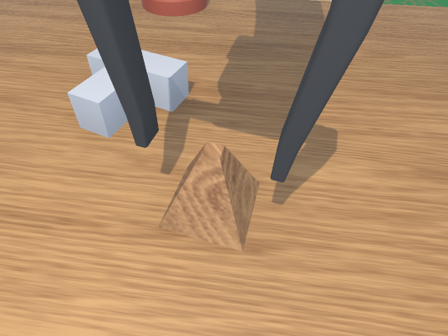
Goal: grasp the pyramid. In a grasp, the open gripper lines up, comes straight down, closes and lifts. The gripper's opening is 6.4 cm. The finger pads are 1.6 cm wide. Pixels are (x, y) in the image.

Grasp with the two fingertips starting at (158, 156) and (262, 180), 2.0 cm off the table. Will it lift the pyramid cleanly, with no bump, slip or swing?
Yes.
